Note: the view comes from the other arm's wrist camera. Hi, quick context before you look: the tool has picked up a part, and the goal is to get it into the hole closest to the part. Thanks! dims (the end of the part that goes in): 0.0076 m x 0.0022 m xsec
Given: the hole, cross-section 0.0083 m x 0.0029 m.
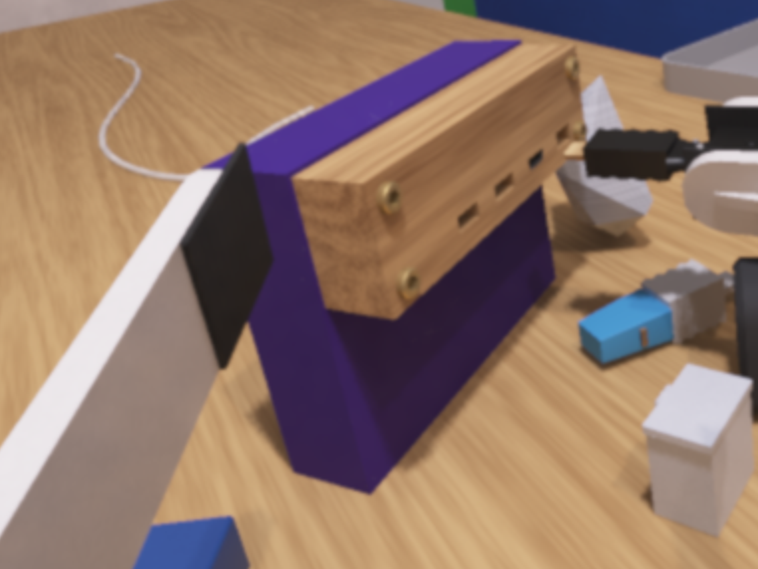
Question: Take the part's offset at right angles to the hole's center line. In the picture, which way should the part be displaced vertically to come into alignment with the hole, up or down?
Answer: Down
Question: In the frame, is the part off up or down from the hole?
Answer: up
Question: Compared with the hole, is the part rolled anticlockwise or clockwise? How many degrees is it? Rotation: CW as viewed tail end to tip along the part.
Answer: Hard to tell from this view: somewhere between 17 deg clockwise and 16 deg anticlockwise. A closer look or another angle would help.
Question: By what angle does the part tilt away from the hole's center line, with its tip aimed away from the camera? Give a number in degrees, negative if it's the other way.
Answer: -2
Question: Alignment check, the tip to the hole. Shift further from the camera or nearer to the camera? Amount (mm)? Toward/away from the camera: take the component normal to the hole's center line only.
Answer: Nearer, 3 mm
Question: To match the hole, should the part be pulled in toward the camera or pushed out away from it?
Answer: Pulled in
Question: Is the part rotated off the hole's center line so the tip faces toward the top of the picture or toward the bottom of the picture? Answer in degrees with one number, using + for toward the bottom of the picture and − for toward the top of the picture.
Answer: 1
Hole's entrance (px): [536, 159]
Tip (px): [568, 151]
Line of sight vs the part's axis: 66 deg
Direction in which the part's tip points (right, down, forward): [-0.91, -0.04, 0.42]
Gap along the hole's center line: 8 mm
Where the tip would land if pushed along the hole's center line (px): [541, 150]
